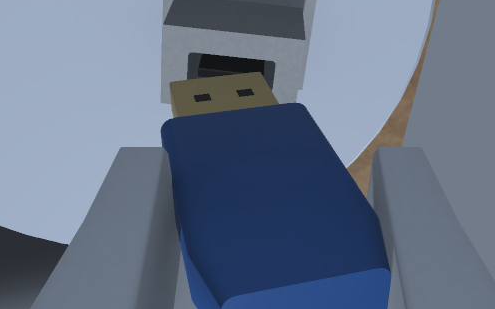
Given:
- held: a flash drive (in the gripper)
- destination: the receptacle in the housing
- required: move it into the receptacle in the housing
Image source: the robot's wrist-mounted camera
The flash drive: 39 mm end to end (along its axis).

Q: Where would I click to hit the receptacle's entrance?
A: (230, 72)
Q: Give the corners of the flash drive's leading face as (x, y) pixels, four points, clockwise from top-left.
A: (168, 81), (260, 70), (261, 101), (171, 112)
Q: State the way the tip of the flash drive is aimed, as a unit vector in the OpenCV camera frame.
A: [-0.26, -0.47, 0.85]
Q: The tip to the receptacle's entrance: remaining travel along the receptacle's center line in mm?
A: 9.1 mm
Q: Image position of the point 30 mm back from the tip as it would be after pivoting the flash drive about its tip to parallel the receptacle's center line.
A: (187, 247)
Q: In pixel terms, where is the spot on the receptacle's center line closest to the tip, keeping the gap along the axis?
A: (226, 102)
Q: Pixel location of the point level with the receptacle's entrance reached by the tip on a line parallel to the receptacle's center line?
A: (221, 61)
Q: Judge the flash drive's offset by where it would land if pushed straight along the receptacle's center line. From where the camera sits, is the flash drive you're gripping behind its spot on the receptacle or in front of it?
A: In front
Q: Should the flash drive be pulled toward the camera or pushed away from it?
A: pushed
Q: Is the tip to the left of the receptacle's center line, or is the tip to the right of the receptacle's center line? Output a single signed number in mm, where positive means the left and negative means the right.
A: +1.6
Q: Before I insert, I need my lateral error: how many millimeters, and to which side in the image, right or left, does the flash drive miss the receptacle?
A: 1.6 mm, left
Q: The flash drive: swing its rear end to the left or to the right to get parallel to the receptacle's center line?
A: Left
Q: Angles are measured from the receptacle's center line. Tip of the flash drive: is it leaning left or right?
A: Left.
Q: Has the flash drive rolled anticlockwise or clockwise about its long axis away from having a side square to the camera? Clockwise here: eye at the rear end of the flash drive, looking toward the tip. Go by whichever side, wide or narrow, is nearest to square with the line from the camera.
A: Clockwise
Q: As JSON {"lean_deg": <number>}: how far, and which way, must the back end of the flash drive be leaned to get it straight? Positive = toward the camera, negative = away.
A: {"lean_deg": -4}
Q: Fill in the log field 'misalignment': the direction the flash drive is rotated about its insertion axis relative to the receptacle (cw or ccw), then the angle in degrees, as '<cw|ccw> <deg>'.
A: ccw 7
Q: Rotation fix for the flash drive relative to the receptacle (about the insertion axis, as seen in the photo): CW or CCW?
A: CW
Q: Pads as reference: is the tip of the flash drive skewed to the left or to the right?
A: Left
